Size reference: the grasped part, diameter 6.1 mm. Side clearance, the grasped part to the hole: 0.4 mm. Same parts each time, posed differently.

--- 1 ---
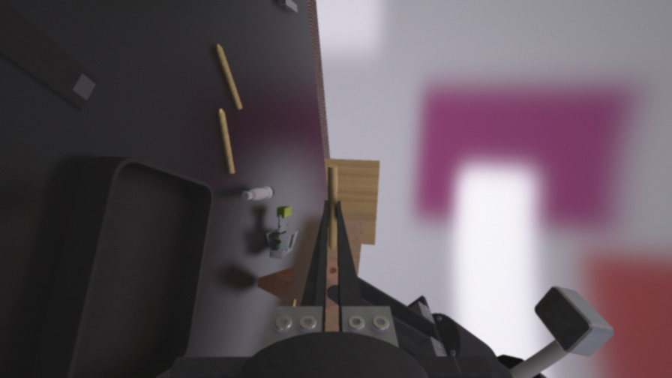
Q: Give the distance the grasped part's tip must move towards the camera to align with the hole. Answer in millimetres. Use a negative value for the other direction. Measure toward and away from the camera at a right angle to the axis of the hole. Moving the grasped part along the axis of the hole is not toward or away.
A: -4.9

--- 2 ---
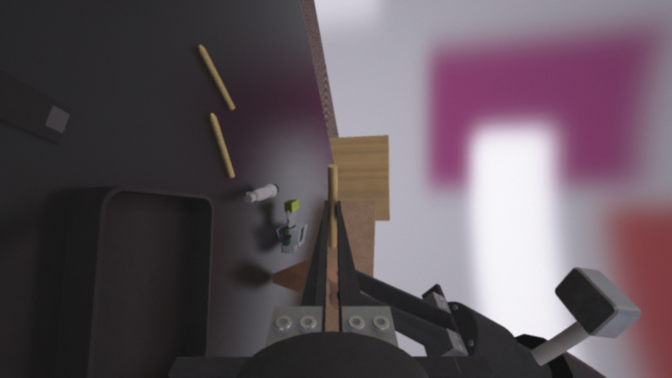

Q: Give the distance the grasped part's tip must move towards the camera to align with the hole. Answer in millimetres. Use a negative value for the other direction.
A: 1.9

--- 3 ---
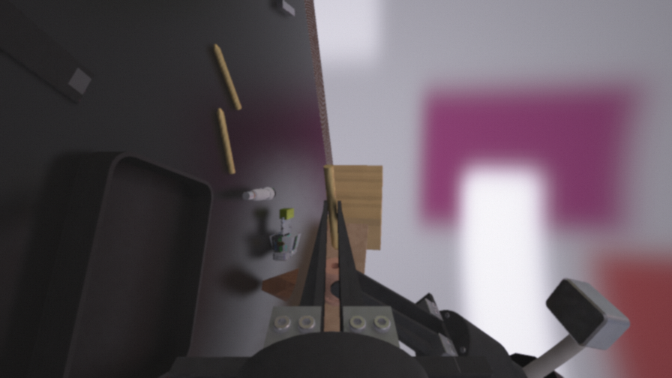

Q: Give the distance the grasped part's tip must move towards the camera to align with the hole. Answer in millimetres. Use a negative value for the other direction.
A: -3.0

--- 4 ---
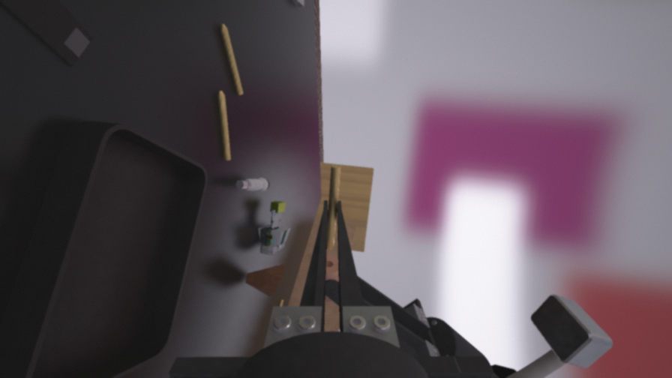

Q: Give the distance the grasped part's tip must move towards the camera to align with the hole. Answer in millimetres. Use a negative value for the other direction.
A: 1.4

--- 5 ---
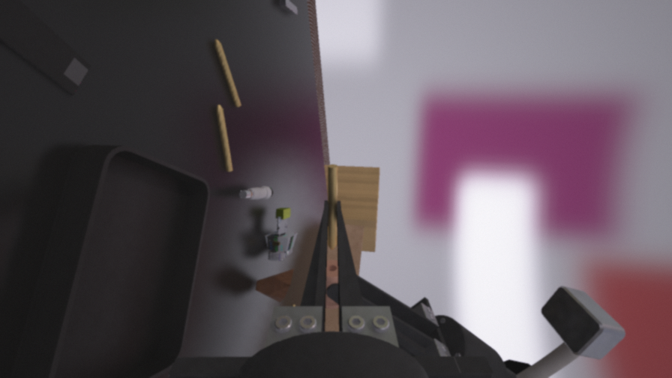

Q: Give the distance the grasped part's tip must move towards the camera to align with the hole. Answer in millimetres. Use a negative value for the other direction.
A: 0.1

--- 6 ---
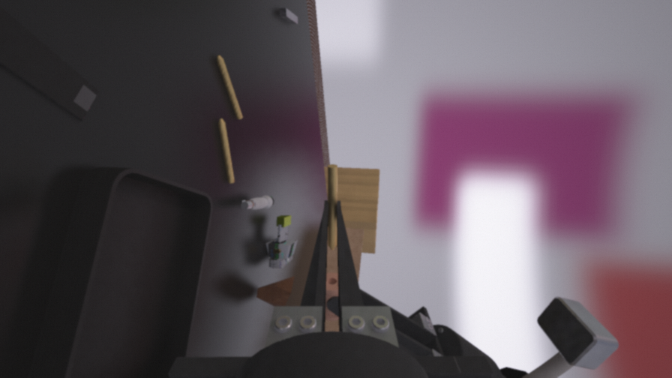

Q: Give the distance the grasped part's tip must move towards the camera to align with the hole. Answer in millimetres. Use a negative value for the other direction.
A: 0.0

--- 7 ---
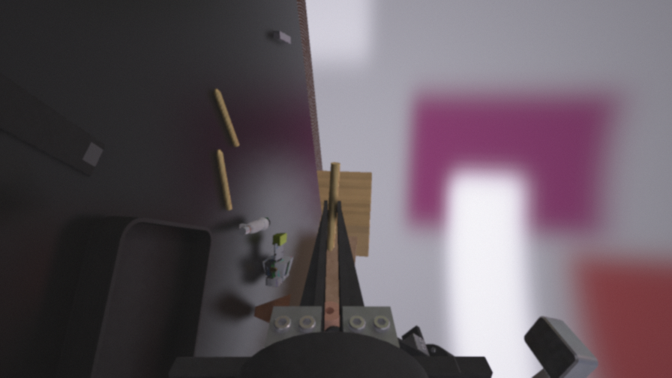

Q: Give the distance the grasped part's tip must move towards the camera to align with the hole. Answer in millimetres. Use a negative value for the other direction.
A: -1.4

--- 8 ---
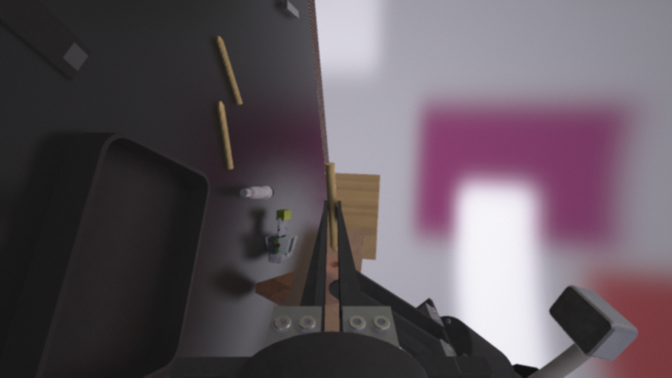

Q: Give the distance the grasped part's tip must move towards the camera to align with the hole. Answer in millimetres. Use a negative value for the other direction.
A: 0.4
